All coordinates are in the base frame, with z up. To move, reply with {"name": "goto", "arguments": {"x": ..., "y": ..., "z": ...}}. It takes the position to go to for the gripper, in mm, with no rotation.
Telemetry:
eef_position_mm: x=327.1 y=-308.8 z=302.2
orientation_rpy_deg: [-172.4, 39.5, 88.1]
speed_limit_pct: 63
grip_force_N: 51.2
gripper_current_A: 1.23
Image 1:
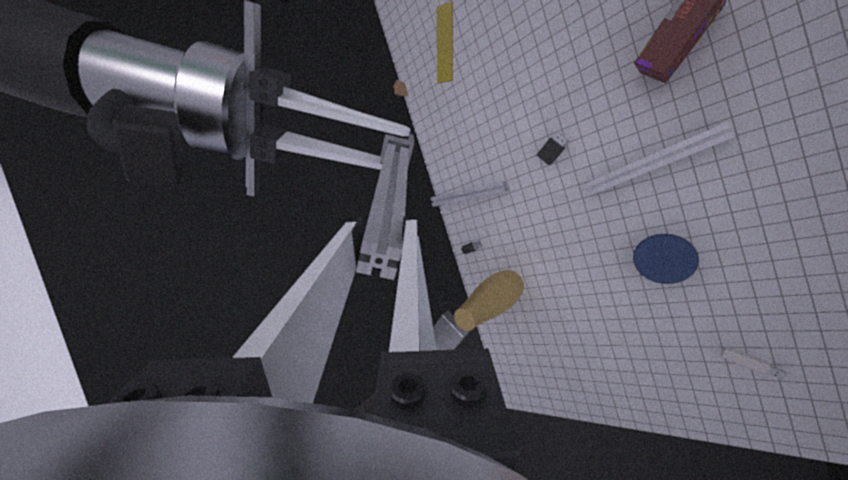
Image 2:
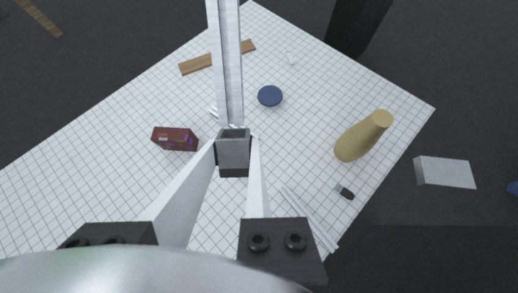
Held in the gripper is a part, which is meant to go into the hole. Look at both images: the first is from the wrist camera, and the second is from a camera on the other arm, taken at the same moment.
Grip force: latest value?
51.2 N
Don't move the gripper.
{"name": "goto", "arguments": {"x": 327.1, "y": -308.8, "z": 302.2}}
